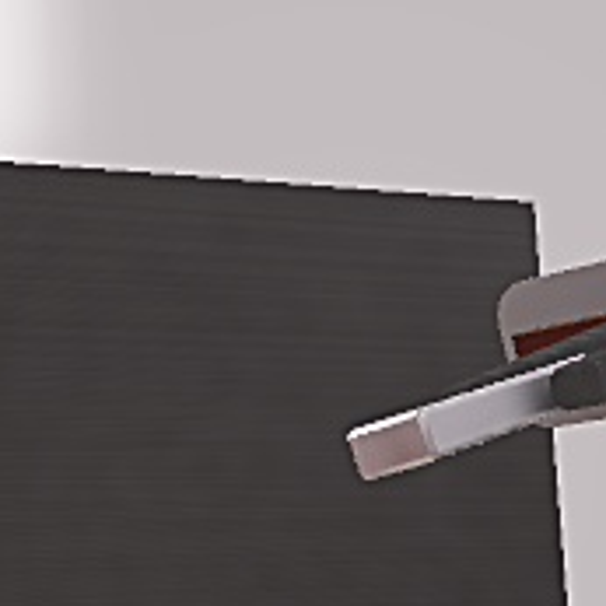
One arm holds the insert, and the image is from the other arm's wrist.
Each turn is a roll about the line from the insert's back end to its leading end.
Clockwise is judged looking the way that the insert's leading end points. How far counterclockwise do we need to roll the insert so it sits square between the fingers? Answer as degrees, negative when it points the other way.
6

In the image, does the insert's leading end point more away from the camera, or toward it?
Toward

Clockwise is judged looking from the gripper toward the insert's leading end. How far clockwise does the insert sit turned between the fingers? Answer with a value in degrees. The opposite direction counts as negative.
6
